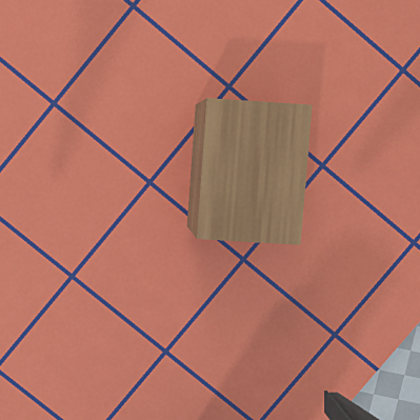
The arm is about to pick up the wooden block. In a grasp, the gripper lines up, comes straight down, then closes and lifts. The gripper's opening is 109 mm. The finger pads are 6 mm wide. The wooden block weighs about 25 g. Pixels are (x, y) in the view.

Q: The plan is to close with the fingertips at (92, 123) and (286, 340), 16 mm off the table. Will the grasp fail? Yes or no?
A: Yes
